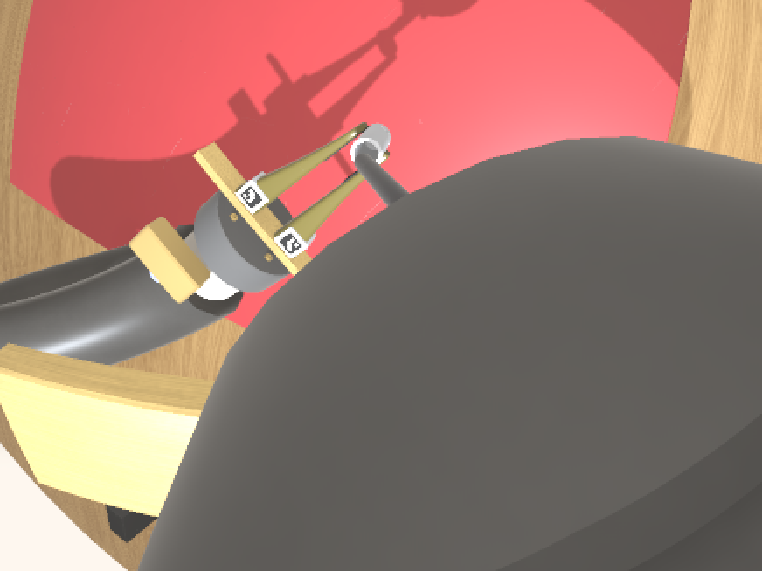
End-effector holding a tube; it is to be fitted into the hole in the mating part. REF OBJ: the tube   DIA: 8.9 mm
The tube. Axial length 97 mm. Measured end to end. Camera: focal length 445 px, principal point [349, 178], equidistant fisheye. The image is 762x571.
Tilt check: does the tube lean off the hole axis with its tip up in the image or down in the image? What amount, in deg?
Down, 4 degrees
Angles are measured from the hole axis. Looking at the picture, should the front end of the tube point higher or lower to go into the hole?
higher
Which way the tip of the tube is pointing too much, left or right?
It points too much to the left.
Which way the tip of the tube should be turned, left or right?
It should be turned to the right.
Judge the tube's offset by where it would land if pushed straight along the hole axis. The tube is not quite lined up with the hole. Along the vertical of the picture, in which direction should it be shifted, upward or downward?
Upward
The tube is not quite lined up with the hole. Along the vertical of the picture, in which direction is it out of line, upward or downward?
Downward
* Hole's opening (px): [366, 153]
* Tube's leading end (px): [363, 162]
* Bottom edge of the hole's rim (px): [365, 165]
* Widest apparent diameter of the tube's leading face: 18 px
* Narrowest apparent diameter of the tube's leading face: 17 px
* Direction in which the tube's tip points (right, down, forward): [-0.17, -0.25, 0.95]
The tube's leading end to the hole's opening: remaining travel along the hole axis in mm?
Hard to tell from this far: about 0 to 23 mm. A closer look would help.
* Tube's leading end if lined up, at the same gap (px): [363, 157]
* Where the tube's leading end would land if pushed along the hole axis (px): [366, 157]
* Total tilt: 22 degrees
